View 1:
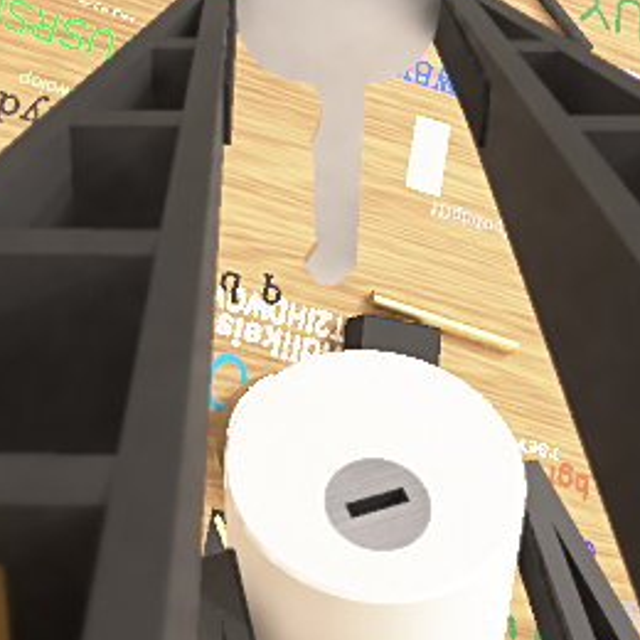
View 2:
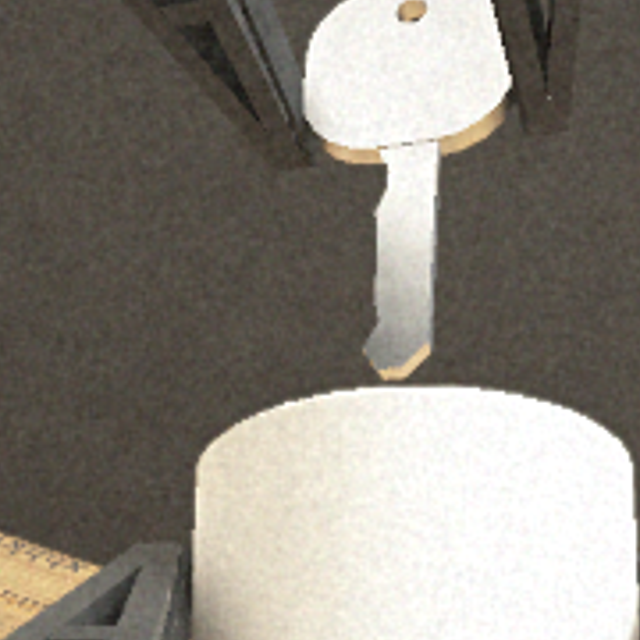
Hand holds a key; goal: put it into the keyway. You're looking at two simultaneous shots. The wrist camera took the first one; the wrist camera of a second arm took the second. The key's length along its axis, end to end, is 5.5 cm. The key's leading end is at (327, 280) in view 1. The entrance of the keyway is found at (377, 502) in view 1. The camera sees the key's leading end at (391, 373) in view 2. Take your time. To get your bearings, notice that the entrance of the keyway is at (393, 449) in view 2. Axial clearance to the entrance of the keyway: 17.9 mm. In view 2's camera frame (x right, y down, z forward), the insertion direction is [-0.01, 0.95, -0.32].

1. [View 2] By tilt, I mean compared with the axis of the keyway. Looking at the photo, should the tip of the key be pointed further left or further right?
It should be pointed further right.

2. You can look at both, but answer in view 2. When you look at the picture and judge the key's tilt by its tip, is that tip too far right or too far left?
The tip is too far left.

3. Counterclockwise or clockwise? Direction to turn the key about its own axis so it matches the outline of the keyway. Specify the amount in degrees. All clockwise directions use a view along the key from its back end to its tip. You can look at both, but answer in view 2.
counterclockwise, 17.8 deg

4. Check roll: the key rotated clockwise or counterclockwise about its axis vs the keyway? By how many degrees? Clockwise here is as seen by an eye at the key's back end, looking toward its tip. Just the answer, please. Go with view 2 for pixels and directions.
clockwise, 17.8 deg
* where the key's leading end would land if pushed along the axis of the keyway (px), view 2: (392, 533)
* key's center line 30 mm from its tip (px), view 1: (334, 79)
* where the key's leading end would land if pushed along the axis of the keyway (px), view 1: (325, 375)
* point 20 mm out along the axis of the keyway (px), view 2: (393, 249)
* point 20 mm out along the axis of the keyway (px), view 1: (383, 388)
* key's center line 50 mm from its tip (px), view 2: (414, 21)

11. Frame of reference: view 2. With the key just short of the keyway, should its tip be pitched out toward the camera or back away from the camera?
Back away from the camera

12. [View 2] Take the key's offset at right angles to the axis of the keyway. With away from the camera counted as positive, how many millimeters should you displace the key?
-21.8 mm

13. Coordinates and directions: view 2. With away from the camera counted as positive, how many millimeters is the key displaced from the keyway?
21.8 mm

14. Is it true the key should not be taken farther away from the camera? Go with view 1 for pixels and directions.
Yes

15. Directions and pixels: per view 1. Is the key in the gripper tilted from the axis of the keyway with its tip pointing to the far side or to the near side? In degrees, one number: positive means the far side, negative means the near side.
-8.1

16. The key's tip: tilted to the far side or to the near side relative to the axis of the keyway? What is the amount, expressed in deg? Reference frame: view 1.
near side, 8.1 deg

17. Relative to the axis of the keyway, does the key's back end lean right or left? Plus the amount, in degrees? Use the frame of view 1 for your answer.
right, 0.4 deg

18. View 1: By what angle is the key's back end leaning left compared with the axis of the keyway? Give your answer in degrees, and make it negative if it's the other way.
-0.4
